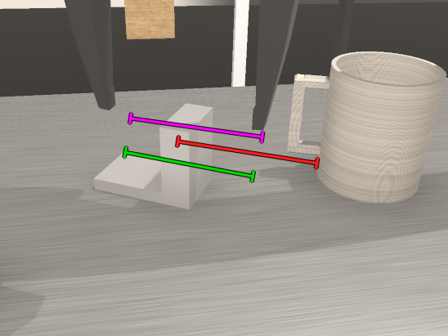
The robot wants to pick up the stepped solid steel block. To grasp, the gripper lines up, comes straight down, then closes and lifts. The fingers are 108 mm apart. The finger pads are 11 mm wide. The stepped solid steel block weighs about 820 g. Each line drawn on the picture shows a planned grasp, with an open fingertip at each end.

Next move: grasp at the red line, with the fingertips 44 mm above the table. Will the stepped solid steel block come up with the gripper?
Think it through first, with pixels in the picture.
Open fingertips: [177, 141] and [316, 163]
Way in: a finger hits the stepped solid steel block at [174, 118].
Answer: No
